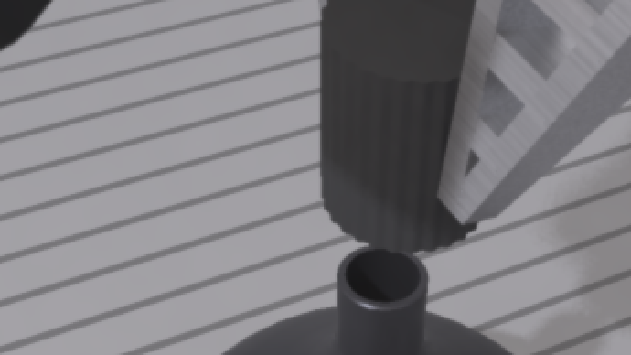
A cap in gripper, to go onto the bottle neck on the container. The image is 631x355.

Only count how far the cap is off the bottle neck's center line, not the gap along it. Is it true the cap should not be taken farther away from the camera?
No

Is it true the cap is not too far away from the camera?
Yes

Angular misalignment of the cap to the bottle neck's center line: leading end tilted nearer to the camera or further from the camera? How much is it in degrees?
0°

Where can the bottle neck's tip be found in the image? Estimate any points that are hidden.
(382, 275)

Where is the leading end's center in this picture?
(404, 194)

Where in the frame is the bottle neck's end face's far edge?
(384, 243)

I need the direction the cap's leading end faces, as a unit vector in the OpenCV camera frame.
[-0.11, 0.60, 0.79]

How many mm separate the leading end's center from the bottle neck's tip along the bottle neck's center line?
13.5 mm

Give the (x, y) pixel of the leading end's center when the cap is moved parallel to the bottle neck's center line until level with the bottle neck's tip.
(399, 283)
